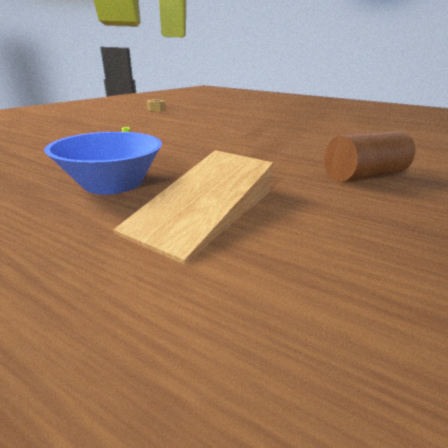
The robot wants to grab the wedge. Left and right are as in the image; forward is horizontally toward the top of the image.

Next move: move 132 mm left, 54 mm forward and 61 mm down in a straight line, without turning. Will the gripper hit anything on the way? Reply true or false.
false
